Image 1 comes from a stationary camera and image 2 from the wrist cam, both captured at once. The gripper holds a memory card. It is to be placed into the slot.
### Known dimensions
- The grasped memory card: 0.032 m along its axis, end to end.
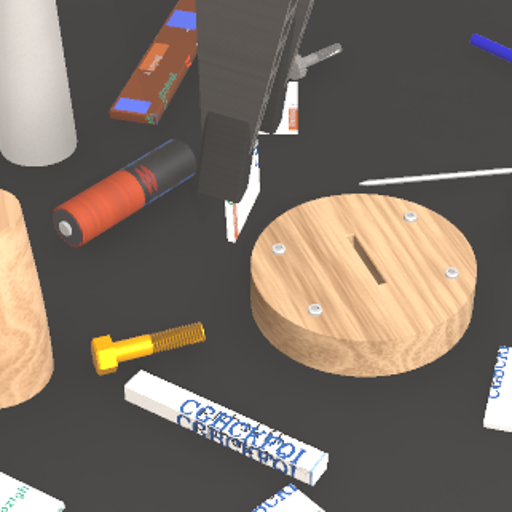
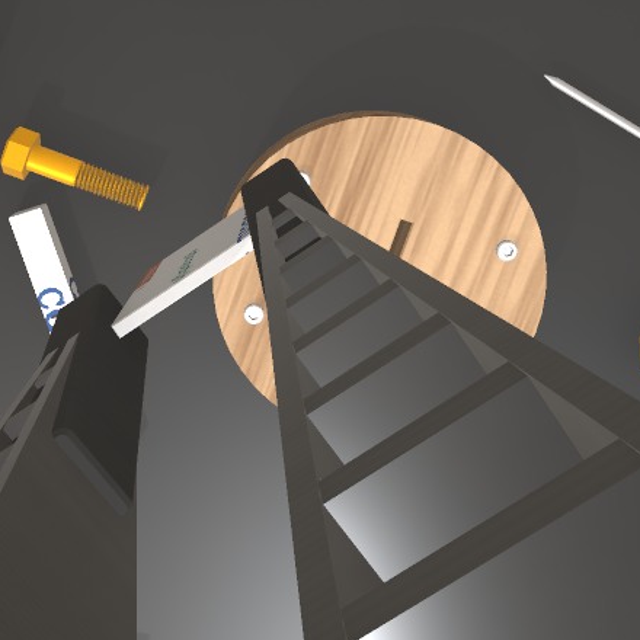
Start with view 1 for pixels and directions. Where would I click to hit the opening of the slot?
(366, 258)
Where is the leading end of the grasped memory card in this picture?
(244, 215)
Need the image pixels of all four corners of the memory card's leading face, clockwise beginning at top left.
(253, 189), (260, 190), (235, 242), (227, 241)
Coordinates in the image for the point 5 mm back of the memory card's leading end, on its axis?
(243, 201)
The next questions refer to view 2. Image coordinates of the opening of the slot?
(386, 276)
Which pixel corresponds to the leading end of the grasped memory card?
(208, 236)
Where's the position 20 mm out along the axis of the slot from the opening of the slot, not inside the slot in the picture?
(404, 306)
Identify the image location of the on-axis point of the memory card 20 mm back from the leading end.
(195, 264)
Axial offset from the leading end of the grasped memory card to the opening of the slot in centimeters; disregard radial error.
2.57 cm
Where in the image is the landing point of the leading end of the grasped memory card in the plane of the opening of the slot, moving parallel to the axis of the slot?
(214, 207)
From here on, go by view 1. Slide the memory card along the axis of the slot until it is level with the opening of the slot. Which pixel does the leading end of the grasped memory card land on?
(244, 284)
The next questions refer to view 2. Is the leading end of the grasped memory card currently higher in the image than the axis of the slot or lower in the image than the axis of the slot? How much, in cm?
1.42 cm higher
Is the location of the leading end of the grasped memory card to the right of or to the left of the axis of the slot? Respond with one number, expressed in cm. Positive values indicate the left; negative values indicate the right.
3.54
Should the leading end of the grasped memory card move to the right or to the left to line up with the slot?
Right
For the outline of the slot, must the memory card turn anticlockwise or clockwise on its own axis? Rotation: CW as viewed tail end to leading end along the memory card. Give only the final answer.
Anticlockwise
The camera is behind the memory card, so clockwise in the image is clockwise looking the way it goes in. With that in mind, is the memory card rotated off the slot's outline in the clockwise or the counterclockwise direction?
It's rotated off in the clockwise direction.
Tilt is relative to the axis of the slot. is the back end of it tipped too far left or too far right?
left
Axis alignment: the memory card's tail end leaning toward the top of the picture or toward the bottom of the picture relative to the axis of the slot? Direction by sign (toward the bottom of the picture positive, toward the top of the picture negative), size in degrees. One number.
-1
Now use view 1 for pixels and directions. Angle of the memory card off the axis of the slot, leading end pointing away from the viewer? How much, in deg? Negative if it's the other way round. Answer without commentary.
1
